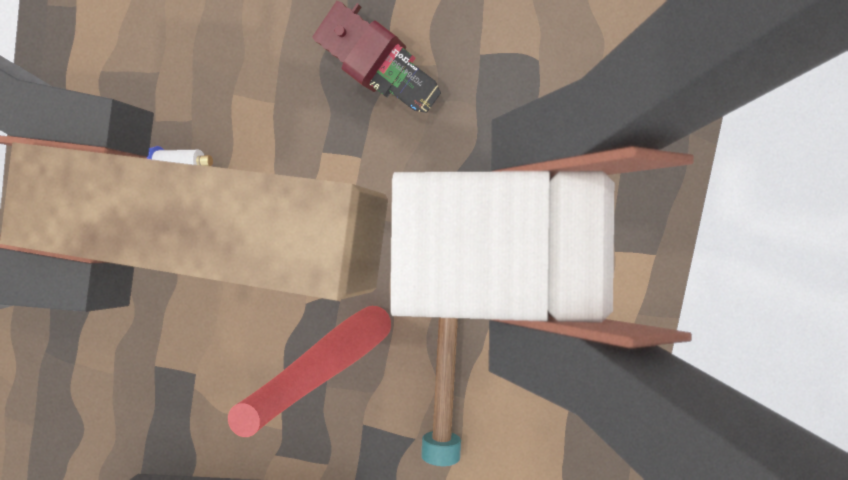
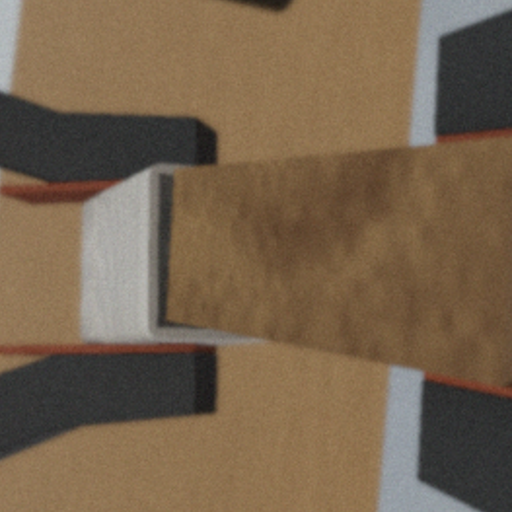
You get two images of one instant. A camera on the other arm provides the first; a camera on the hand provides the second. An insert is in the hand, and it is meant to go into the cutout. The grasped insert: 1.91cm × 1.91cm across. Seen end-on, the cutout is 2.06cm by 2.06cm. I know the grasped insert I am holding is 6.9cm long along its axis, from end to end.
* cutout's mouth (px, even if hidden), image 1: (406, 244)
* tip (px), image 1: (368, 243)
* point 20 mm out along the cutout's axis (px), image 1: (299, 242)
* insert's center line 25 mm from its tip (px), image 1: (241, 225)
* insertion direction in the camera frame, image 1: [0.99, 0.01, -0.17]
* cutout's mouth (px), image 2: (230, 253)
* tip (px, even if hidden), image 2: (235, 247)
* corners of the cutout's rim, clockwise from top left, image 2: (158, 173), (297, 183), (298, 330), (157, 328)
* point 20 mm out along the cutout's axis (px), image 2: (293, 236)
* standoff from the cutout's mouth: 6 mm
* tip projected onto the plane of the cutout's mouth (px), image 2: (217, 252)
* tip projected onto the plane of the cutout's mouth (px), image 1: (403, 244)
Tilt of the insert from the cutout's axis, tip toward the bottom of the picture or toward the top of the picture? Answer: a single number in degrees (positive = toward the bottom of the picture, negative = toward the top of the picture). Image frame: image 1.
7.1
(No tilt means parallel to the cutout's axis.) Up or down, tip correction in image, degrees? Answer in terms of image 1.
Up 7.1°
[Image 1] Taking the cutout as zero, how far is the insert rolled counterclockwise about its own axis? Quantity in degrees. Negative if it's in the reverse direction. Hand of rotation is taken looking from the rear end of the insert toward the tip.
0.0
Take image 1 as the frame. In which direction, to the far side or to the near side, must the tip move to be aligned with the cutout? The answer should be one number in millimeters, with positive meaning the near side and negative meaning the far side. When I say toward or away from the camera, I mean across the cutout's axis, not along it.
-2
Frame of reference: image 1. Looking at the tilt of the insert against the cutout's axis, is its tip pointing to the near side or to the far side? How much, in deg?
3.0° to the near side
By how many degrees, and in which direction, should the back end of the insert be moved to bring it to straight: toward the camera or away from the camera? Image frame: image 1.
3.0°, toward the camera
